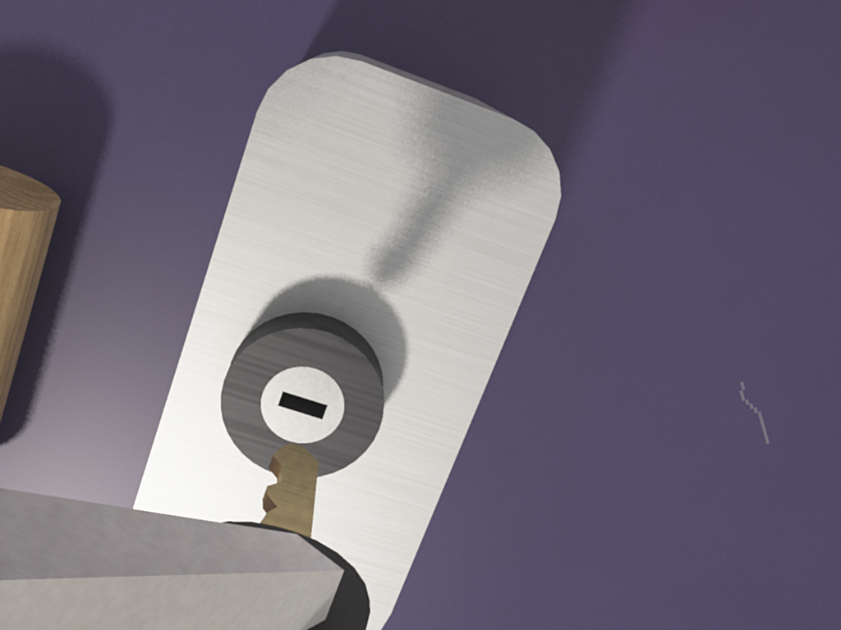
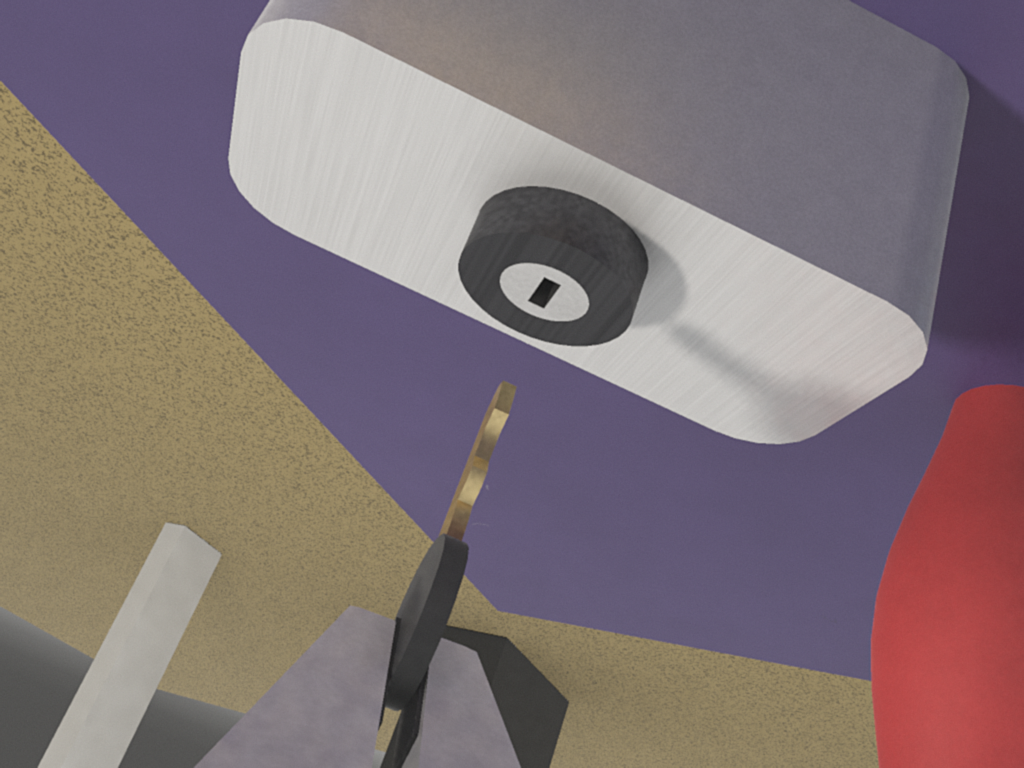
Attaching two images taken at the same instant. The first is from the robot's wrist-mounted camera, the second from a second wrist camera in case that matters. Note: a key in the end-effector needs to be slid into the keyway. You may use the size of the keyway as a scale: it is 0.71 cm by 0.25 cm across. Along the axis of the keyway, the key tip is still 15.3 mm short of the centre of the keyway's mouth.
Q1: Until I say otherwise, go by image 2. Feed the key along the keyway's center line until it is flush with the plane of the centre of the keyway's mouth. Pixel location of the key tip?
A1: x=543, y=292
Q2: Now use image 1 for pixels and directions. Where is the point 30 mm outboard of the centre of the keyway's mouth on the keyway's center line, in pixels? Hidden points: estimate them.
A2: x=286, y=505
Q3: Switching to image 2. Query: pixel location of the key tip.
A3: x=507, y=386
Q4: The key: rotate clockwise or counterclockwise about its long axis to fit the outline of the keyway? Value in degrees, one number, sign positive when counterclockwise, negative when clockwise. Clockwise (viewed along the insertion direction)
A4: 0
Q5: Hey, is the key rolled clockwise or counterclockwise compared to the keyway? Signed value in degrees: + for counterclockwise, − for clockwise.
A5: 0
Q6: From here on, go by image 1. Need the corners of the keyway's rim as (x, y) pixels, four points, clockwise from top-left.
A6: x=282, y=391, x=327, y=405, x=322, y=419, x=277, y=405
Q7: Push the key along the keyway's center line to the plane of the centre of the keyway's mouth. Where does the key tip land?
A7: x=301, y=405
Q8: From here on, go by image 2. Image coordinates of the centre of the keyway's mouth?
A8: x=544, y=292
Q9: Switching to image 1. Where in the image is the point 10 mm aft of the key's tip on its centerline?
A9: x=288, y=486
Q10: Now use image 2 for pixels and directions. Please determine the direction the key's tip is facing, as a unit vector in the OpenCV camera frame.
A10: [0.31, -0.83, 0.47]
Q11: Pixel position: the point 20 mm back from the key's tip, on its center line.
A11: x=455, y=525
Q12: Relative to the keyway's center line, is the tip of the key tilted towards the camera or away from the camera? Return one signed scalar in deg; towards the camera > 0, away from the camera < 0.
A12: 0
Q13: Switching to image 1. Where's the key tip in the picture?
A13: x=294, y=450
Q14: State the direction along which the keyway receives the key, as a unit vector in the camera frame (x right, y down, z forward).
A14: [-0.06, -0.30, 0.95]
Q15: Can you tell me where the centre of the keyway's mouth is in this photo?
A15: x=302, y=405
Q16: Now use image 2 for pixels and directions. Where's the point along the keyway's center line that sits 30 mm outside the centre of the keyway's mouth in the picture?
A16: x=469, y=487
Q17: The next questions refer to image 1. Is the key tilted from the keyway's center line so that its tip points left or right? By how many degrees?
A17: 0°
